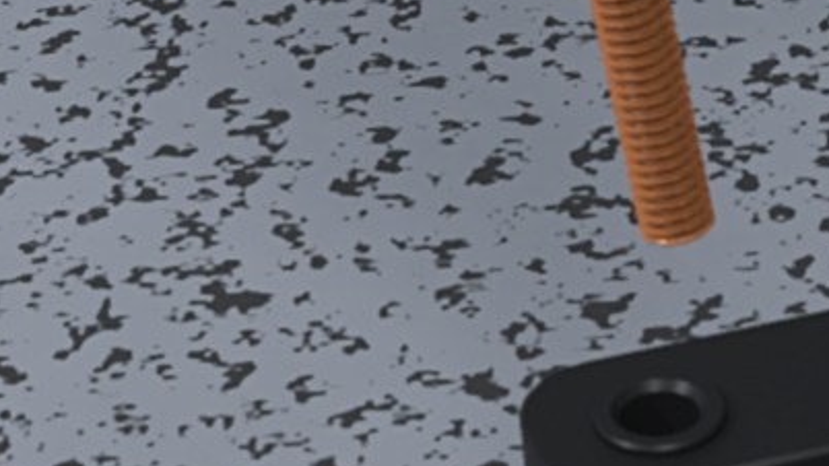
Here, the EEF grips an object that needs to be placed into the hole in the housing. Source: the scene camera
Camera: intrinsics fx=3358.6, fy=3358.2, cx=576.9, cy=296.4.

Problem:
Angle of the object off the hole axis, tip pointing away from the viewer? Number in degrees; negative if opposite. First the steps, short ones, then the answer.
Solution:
If it were straight, the object would be seen about 57° from end-on
It's seen about 61° from end-on
Its rear end leans 61 - 57 = 4° away from the viewer, so its tip points toward the viewer
Answer: -4
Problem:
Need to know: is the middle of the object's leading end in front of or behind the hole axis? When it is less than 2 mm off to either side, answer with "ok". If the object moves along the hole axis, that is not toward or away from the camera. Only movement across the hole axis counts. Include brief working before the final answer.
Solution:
Tip at [678, 227], hole at [659, 407]
Gap along the axis ≈ 28.3 mm
Pushed straight in, it lands at [691, 410]
Its miss has a component of 4.7 px toward the viewer
Scale that way ≈ 4.47 px/mm
Offset = 4.7 / 4.47 = 1.1 mm
Answer: ok
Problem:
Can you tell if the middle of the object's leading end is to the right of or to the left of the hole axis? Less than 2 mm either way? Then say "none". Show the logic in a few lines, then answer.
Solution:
Tip at [678, 227], hole at [659, 407]
Gap along the axis ≈ 28.3 mm
Pushed straight in, it lands at [691, 410]
Its miss has a component of 31.8 px to the right
Scale that way ≈ 7.65 px/mm
Offset = 31.8 / 7.65 = 4.2 mm
Answer: right
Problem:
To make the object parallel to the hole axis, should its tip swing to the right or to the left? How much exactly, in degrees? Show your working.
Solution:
Tip at [678, 227]
30 mm back along its center line: [633, 15]
If it were straight, that would be at [663, 19]
The difference has a component of 29.7 px to the left
At about 8.25 px/mm, that's 29.7 / 8.25 = 3.6 mm
Its rear end leans asin(3.6 / 30) = 7° that way, so its tip points to the right
Answer: 7° left
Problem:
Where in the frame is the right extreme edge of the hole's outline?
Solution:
[699, 404]
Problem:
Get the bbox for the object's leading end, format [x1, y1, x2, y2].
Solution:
[640, 208, 715, 247]
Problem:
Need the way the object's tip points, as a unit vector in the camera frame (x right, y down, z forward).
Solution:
[0.20, 0.85, 0.49]
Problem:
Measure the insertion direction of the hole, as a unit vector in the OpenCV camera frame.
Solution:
[0.08, 0.83, 0.56]
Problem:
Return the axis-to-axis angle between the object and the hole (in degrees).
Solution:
8
